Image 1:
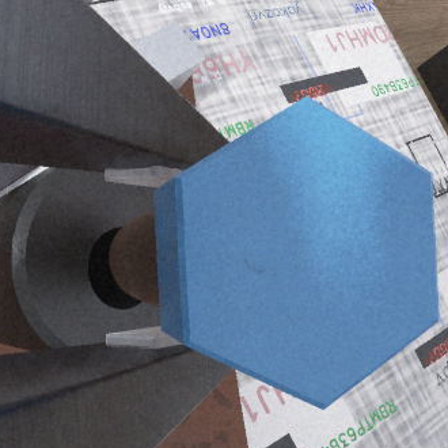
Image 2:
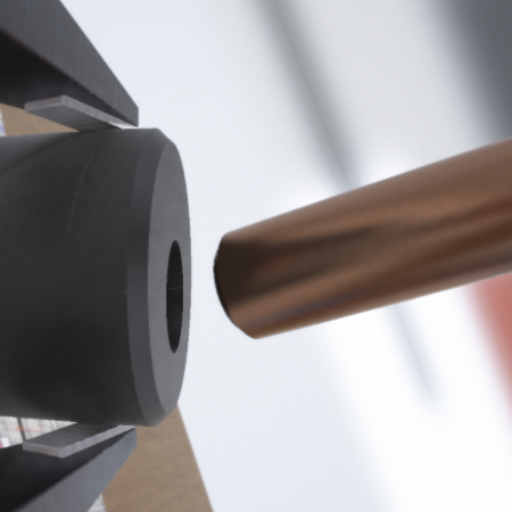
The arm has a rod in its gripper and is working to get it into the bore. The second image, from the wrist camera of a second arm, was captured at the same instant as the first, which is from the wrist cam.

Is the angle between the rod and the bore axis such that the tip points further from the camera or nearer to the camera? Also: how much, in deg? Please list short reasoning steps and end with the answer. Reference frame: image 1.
Tip at [150, 258]
50 mm back along its center line: [192, 257]
If it were straight, that would be at [318, 259]
The difference has a component of 101.8 px nearer to the camera
At about 4.38 px/mm, that's 101.8 / 4.38 = 23.2 mm
Its rear end leans asin(23.2 / 50) = 28° that way, so its tip points further from the camera
Answer: Further, 28°
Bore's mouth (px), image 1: [123, 268]
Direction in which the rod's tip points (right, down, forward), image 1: [-0.33, 0.00, 0.94]
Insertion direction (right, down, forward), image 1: [-0.73, 0.00, 0.69]
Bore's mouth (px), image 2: [175, 296]
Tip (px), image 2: [236, 287]
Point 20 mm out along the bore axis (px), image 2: [293, 297]
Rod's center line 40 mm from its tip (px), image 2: [465, 219]
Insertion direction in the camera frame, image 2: [-0.99, -0.01, 0.16]
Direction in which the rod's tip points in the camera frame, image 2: [-0.81, 0.26, 0.52]
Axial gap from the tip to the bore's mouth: 10.2 mm
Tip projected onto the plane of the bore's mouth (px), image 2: [177, 287]
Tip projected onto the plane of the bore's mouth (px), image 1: [125, 258]
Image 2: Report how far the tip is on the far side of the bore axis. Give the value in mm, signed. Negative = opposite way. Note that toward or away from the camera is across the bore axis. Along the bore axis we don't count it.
1.8
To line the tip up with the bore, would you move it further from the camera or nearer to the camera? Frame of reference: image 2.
Nearer
